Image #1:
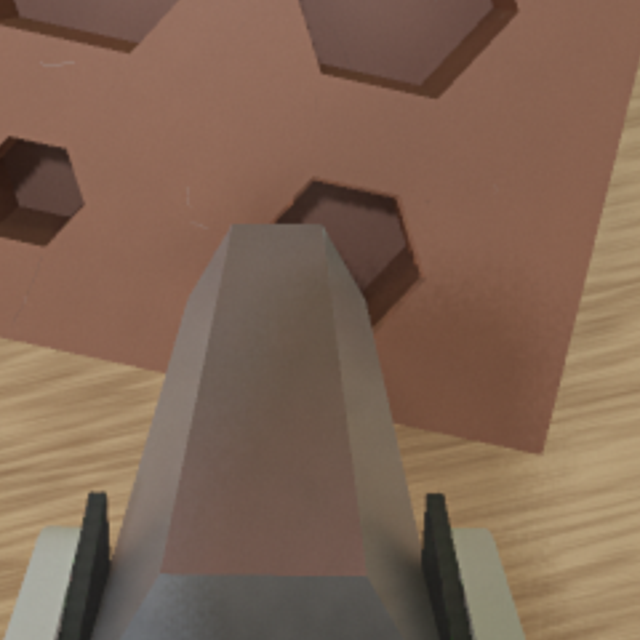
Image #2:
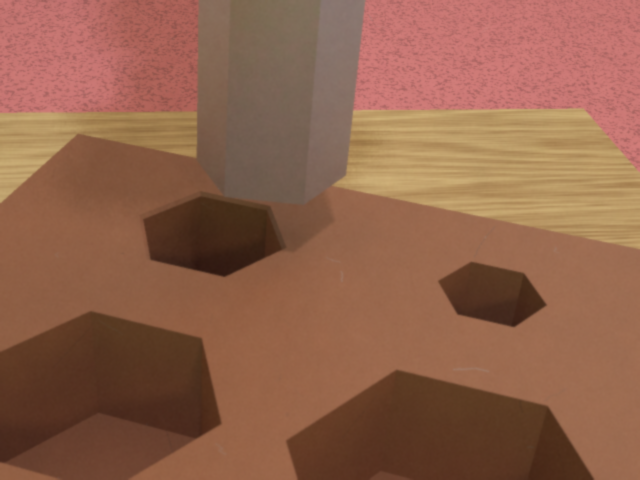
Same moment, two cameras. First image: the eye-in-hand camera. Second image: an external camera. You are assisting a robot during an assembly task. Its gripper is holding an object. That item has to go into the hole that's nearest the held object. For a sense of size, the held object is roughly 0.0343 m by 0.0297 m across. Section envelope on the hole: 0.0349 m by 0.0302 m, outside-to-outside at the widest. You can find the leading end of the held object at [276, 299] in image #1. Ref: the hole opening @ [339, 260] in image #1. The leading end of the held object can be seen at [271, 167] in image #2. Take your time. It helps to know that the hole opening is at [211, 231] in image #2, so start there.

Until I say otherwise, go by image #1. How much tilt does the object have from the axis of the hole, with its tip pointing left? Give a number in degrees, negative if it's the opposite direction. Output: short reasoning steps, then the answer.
Tip at [276, 299]
50 mm back along its center line: [273, 398]
If it were straight, that would be at [275, 396]
The difference has a component of 2.6 px left
At about 6.67 px/mm, that's 2.6 / 6.67 = 0.4 mm
Its back end leans asin(0.4 / 50) = 0° that way
Final answer: 0

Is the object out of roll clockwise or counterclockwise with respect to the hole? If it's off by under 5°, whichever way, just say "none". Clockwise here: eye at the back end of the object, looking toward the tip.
Counterclockwise

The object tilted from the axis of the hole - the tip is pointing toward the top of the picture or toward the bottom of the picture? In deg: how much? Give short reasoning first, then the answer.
Tip at [276, 299]
50 mm back along its center line: [273, 398]
If it were straight, that would be at [275, 396]
The difference has a component of 2.8 px toward the bottom of the picture
At about 6.51 px/mm, that's 2.8 / 6.51 = 0.4 mm
Its back end leans asin(0.4 / 50) = 0° that way
Final answer: 0°

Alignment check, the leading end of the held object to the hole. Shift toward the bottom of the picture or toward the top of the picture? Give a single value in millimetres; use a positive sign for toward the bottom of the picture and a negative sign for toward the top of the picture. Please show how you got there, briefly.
Tip at [276, 299], hole at [339, 260]
Gap along the axis ≈ 16.5 mm
Pushed straight in, it lands at [276, 276]
Its miss has a component of 16.3 px toward the bottom of the picture
Scale that way ≈ 4.73 px/mm
Offset = 16.3 / 4.73 = 3.4 mm
Final answer: -3.4
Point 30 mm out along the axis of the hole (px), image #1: [348, 302]
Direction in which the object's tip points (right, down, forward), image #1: [0.01, -0.08, 1.00]
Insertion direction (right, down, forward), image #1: [0.00, -0.07, 1.00]
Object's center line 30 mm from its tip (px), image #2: [278, 43]
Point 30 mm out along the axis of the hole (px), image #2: [213, 116]
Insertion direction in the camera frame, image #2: [-0.07, 0.83, 0.55]
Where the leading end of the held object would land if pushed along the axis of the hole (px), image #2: [268, 228]

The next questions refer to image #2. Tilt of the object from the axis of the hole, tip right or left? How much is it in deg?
0°

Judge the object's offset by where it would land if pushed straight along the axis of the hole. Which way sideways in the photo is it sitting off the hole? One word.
right

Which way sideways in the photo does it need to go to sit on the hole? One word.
left
